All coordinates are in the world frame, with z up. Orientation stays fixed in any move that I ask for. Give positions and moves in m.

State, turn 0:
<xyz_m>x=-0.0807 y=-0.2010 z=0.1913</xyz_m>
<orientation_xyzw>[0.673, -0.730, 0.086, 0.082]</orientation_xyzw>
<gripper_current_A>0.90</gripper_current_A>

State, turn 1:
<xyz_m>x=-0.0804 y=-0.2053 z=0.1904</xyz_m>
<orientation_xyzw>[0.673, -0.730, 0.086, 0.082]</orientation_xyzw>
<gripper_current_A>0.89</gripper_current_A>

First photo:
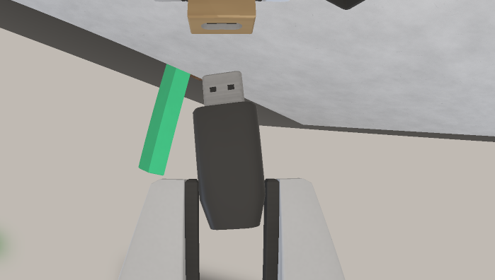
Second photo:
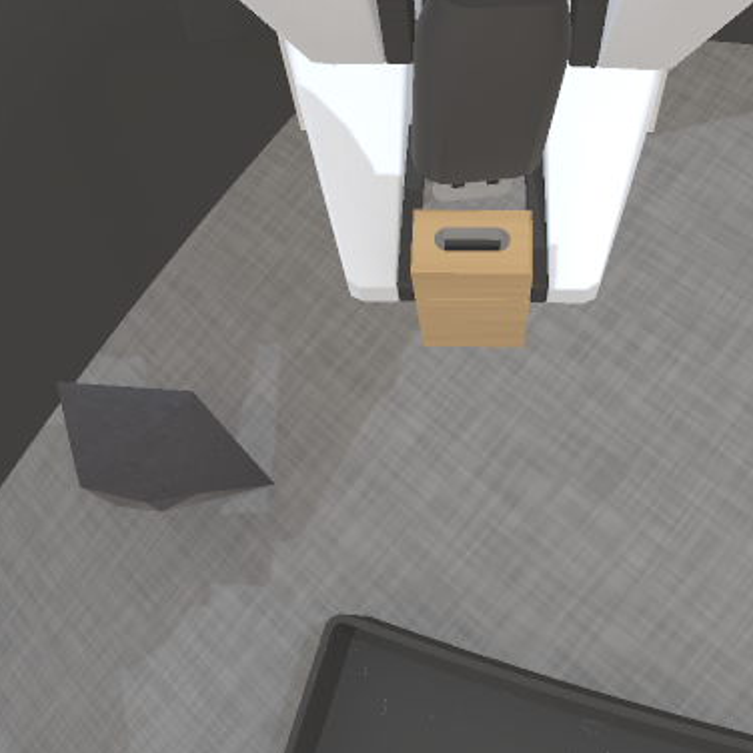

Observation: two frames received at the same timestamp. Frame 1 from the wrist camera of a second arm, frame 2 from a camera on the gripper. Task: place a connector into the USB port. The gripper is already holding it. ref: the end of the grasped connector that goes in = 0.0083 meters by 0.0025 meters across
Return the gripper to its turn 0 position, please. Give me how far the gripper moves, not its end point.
x=-0.0003 y=0.0043 z=0.0009

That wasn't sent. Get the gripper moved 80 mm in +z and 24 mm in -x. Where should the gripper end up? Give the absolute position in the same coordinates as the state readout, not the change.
x=-0.1044 y=-0.2053 z=0.2704
